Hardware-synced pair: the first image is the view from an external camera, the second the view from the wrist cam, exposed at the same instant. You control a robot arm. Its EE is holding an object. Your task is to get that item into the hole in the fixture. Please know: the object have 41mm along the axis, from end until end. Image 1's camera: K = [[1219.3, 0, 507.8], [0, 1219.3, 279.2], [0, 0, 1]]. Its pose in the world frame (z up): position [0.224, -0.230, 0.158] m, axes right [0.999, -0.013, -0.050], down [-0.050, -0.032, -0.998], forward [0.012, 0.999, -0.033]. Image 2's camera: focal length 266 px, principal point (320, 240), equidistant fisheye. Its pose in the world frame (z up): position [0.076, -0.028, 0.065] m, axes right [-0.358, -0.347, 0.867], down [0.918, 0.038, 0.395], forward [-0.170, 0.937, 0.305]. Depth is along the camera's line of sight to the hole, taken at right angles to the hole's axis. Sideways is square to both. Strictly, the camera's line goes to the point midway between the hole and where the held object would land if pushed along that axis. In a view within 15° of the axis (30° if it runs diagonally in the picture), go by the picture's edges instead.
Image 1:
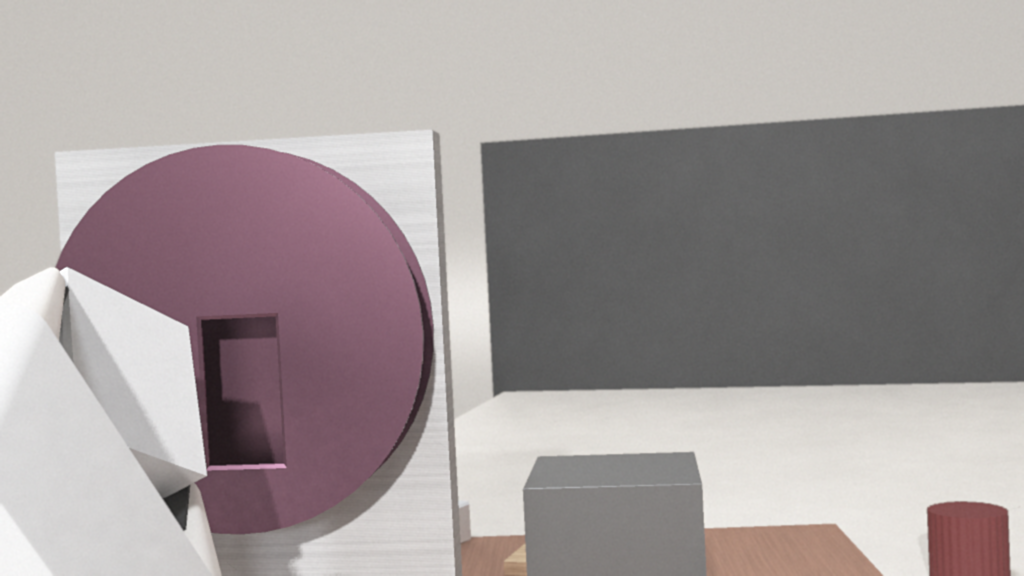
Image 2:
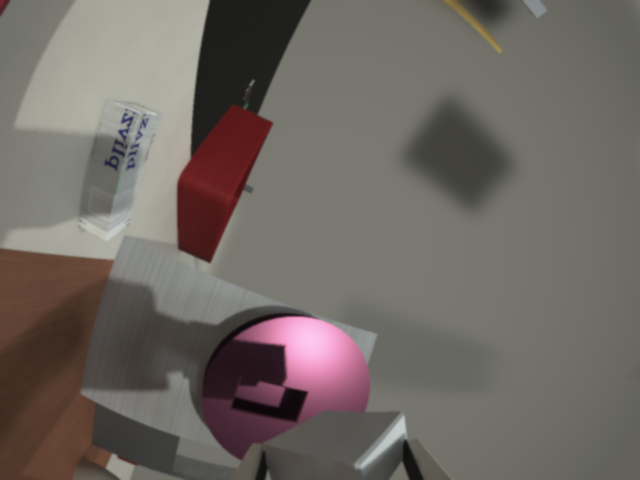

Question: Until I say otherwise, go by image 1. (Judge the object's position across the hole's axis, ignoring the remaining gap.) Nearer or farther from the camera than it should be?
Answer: farther

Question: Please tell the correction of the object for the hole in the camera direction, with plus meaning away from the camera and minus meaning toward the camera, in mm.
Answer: -1 mm

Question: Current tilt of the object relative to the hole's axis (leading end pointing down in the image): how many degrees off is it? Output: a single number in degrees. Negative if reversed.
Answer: 32

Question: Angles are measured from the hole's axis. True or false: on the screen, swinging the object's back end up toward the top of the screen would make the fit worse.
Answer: True

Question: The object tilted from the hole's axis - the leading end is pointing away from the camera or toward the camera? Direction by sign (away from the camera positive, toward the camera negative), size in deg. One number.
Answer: -15

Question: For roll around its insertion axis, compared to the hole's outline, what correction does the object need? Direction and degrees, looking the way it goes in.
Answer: Clockwise 22°

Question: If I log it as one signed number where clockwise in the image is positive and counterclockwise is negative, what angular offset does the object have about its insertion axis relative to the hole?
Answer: -22°
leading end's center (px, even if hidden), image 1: (167, 418)
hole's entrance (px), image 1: (241, 392)
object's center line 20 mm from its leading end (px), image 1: (105, 393)
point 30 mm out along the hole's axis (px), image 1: (204, 407)
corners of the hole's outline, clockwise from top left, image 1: (199, 319), (274, 316), (283, 464), (208, 466)
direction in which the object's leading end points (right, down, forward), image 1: [0.48, 0.37, 0.79]
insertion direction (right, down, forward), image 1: [0.10, -0.04, 0.99]
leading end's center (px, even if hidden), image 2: (299, 445)
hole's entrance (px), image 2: (269, 401)
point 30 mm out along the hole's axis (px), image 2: (283, 424)
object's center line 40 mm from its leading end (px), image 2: (386, 457)
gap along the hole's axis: 52 mm
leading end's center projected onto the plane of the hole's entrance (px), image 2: (271, 399)
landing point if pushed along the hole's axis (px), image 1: (237, 390)

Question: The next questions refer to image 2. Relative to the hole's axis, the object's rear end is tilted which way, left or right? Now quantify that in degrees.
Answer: right, 35°
